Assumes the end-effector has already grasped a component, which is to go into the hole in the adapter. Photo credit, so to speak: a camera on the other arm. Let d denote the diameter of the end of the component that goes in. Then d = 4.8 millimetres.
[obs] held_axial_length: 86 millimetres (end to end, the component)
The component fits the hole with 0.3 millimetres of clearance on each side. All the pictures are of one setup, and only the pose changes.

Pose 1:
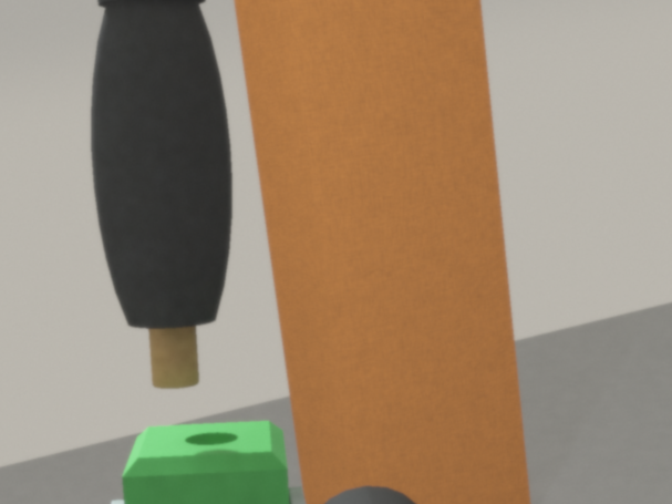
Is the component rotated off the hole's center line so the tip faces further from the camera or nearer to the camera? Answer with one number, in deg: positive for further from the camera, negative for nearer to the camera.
0
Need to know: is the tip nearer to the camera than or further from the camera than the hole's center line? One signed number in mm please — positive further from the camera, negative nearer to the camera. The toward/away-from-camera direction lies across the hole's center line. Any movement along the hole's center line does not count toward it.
+1
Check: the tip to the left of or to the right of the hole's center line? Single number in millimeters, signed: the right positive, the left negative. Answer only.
-3
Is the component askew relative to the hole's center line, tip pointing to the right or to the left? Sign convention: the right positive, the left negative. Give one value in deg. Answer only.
0
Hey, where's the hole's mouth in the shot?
(211, 438)
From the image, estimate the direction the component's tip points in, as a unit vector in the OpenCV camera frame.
[0.05, 0.98, 0.21]

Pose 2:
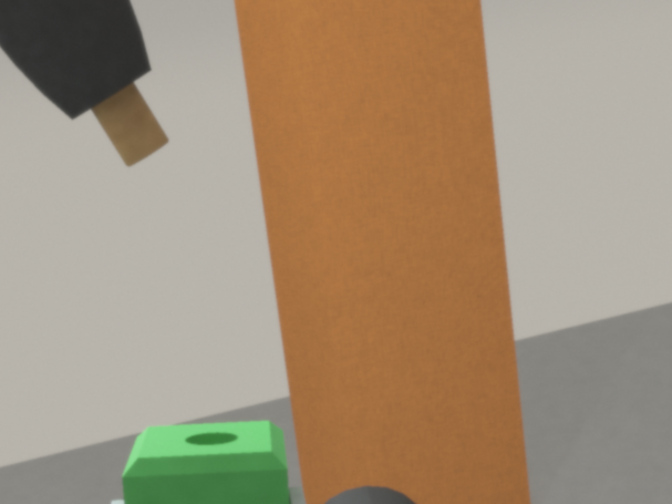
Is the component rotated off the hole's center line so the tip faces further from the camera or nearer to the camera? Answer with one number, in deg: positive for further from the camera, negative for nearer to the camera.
+5
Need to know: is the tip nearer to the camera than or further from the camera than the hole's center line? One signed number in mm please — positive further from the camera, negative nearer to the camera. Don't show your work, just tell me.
-1
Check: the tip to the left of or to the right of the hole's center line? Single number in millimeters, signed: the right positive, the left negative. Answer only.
-4
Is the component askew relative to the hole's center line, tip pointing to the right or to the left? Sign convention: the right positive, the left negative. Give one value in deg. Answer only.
+29
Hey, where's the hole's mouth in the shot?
(211, 438)
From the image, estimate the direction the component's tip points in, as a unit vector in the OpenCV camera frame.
[0.51, 0.81, 0.29]

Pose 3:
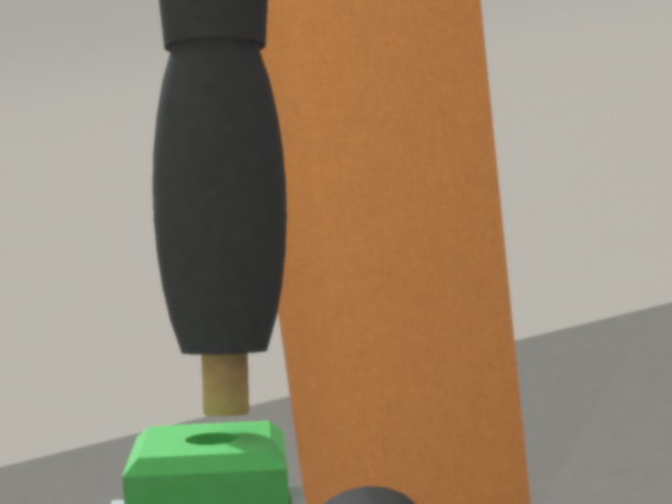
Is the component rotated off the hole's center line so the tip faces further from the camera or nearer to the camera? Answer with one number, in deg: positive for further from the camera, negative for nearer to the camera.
-6
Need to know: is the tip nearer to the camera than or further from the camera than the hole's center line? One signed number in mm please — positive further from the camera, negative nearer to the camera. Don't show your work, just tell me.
+2
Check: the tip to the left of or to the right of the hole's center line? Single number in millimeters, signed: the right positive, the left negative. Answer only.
+2
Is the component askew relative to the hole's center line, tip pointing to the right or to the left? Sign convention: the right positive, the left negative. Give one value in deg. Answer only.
-1
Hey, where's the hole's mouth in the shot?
(211, 438)
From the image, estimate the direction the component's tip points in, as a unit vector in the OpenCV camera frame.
[0.03, 1.00, 0.10]

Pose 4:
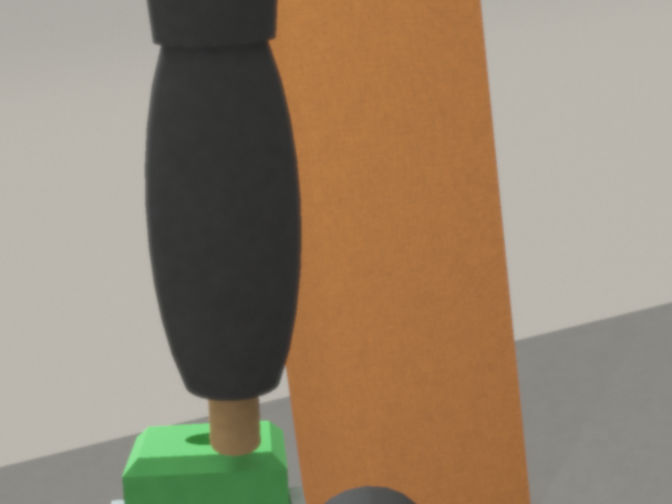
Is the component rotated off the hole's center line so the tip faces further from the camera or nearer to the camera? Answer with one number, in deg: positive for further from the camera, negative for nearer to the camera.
+11
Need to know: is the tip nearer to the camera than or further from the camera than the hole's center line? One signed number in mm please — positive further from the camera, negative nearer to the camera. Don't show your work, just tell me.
-8
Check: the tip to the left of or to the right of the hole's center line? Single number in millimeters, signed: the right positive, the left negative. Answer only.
+2
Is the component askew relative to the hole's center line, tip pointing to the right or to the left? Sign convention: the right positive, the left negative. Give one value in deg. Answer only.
0
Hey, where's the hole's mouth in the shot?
(211, 438)
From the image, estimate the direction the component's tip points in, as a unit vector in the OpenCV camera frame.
[0.04, 0.92, 0.39]

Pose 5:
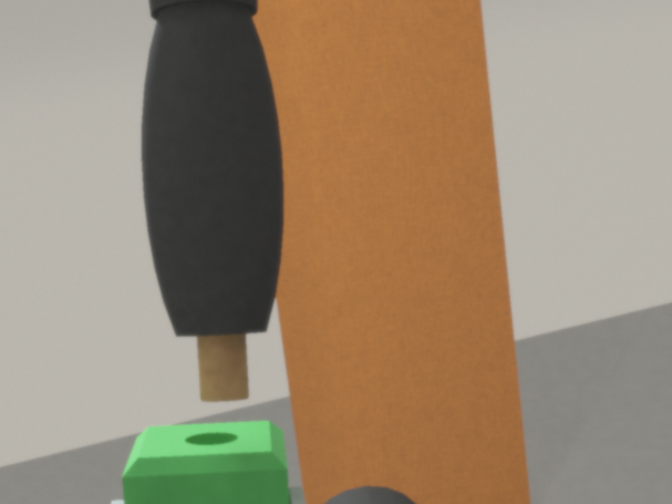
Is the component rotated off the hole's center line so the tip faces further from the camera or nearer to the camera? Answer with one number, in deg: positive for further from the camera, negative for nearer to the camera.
-8
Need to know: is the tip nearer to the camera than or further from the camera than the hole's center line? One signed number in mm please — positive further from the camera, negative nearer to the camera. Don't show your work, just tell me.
-4
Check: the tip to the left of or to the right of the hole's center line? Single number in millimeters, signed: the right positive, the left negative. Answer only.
+2
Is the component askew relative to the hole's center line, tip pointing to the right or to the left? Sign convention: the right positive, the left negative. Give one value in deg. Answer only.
0
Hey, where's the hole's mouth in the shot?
(211, 438)
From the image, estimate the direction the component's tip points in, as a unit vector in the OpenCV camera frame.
[0.05, 1.00, 0.08]

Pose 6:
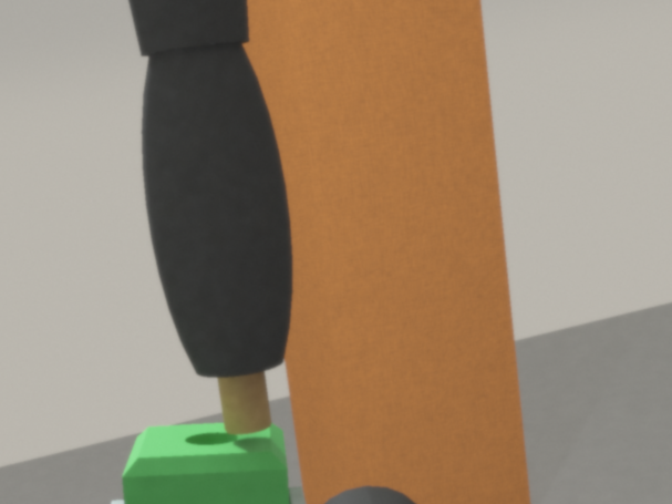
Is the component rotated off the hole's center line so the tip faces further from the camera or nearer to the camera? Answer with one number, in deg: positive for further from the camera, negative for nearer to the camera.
+2
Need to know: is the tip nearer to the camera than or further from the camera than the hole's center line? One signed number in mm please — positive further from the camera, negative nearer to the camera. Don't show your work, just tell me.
-1
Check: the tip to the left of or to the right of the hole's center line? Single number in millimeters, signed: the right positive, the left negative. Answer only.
+4
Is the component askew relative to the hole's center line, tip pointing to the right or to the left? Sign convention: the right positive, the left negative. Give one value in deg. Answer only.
+5
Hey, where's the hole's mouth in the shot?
(211, 438)
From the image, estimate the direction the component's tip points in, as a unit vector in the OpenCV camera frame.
[0.13, 0.96, 0.24]

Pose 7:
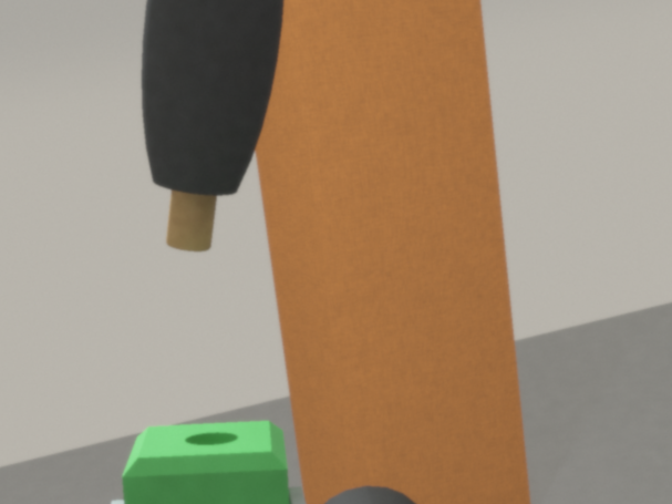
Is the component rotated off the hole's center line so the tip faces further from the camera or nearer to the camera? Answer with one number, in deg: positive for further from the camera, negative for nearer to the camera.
+9
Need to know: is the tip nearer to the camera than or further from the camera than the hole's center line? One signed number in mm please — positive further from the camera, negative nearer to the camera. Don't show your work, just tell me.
+9
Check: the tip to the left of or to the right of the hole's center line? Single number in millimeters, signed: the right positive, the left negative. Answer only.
-1
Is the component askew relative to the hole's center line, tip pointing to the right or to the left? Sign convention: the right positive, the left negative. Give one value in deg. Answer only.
-10
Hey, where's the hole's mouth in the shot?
(211, 438)
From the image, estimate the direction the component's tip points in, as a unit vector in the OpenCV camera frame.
[-0.13, 0.93, 0.35]

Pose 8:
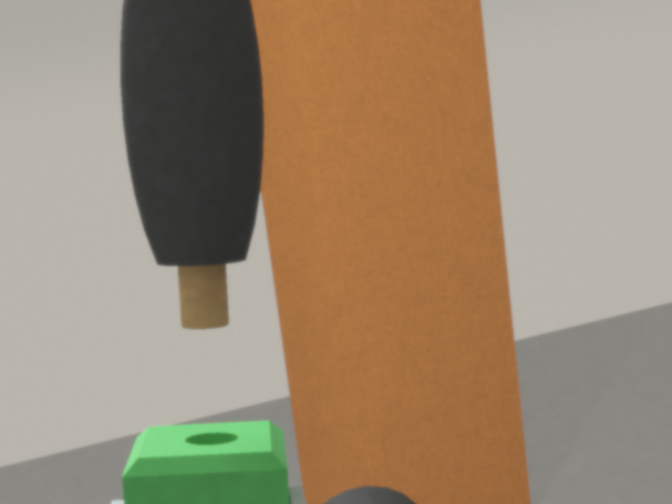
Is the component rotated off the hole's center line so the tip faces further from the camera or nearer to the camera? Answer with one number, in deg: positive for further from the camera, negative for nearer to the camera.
0
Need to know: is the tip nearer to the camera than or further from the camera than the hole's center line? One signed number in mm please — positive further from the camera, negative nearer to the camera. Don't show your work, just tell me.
0
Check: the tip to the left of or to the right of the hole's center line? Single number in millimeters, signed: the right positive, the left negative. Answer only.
0
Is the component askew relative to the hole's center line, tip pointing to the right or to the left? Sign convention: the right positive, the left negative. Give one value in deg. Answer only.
0
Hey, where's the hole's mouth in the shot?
(211, 438)
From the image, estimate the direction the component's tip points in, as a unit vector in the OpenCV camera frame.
[0.05, 0.98, 0.21]
